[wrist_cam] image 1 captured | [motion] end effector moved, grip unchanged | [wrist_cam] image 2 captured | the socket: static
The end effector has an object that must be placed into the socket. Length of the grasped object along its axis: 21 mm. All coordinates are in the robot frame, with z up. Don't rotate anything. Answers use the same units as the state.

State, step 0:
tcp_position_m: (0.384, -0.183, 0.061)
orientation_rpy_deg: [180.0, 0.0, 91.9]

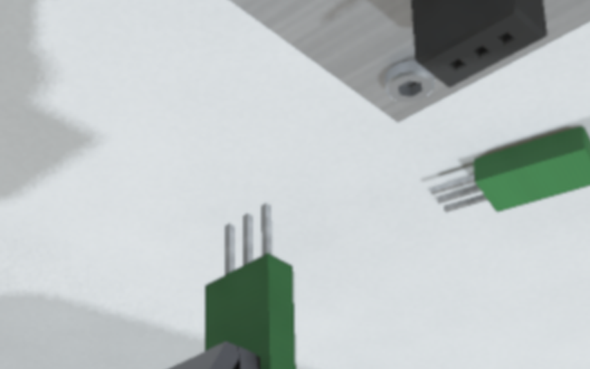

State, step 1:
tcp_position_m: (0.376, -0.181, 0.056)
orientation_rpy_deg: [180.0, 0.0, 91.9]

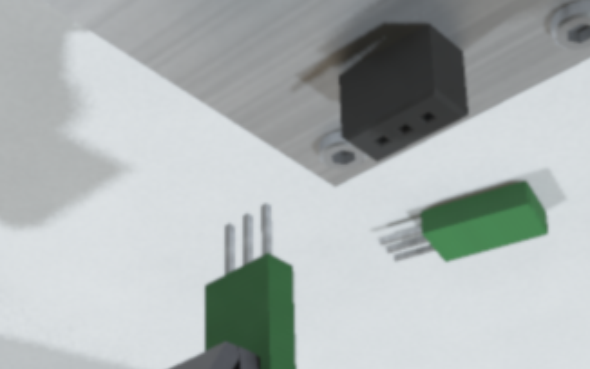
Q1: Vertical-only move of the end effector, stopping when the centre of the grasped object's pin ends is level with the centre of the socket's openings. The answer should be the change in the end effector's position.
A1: (0.000, 0.000, -0.003)
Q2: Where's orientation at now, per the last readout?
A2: [180.0, 0.0, 91.9]
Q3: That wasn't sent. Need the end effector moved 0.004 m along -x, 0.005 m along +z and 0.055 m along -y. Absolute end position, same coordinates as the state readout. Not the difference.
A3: (0.372, -0.236, 0.061)
